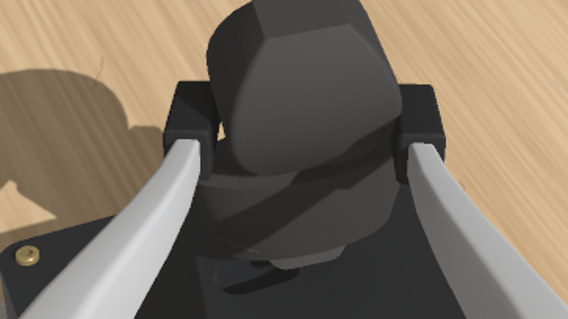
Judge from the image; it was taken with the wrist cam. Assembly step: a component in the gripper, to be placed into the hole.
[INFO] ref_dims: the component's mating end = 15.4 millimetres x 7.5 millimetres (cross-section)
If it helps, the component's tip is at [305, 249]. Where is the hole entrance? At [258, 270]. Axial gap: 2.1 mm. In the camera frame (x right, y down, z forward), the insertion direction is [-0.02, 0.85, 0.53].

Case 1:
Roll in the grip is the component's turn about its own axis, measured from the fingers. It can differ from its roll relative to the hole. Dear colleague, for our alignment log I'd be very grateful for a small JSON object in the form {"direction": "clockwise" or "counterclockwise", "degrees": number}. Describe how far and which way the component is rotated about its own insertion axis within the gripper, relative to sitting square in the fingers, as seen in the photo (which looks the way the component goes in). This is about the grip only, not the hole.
{"direction": "counterclockwise", "degrees": 15}
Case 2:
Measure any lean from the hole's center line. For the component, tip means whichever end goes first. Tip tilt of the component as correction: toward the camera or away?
As correction, the tip should be tilted 13° toward the camera.
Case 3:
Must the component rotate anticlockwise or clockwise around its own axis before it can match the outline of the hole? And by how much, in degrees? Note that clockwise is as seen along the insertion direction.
anticlockwise, 12°
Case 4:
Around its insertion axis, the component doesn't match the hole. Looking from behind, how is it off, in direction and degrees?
Clockwise by 12°
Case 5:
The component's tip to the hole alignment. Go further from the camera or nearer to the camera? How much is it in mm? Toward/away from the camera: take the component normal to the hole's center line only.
nearer, 3.9 mm
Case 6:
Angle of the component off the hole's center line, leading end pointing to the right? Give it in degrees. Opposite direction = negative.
3
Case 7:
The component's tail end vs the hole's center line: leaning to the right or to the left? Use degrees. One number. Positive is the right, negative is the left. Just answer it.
-3
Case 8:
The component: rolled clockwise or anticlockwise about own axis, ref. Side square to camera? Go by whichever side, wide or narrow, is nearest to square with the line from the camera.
anticlockwise
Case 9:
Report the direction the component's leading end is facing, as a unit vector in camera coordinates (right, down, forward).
[0.02, 0.71, 0.71]
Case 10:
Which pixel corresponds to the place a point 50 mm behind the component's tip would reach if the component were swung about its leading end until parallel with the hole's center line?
[314, 23]
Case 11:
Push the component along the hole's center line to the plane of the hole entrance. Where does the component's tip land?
[305, 257]
